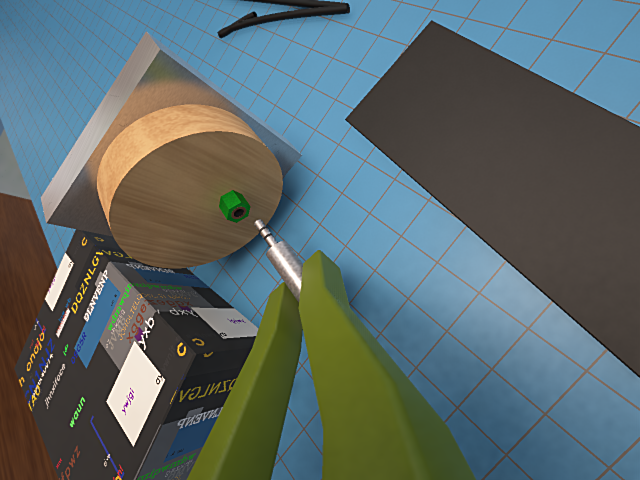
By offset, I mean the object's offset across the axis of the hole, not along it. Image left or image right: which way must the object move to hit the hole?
Image left

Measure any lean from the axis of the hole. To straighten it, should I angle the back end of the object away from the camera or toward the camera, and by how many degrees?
Toward the camera, 11 degrees

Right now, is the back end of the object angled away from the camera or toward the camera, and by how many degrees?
Away from the camera, 11 degrees

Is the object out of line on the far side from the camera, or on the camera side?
On the far side from the camera, 4.0 mm.
